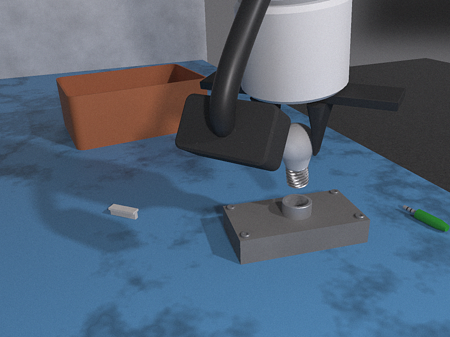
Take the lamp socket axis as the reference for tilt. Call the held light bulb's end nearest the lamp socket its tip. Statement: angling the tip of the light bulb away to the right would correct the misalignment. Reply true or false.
false
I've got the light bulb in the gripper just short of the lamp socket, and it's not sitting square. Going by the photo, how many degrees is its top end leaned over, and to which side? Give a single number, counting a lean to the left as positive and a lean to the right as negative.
4°
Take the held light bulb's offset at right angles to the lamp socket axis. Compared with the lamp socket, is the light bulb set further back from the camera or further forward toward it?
Further back
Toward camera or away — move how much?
4.8 mm toward the camera.
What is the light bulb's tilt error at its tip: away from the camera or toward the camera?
The tip is off by 11° away from the camera.
